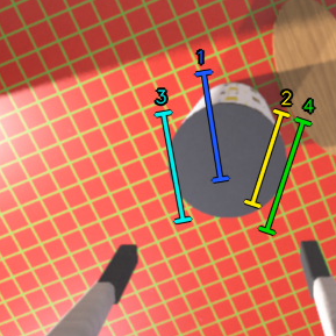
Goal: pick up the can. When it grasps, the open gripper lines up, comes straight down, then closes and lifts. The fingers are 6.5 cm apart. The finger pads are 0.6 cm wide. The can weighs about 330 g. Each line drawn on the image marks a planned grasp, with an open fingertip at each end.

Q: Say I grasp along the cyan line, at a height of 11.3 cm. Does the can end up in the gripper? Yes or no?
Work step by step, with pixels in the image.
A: Open fingertips: [163, 113] and [182, 220]
Way in: clear.
The fingers overlap it by 0.9 cm from their tips.
They meet a corner or a slope.
That's too steep for friction to hold.
Answer: No
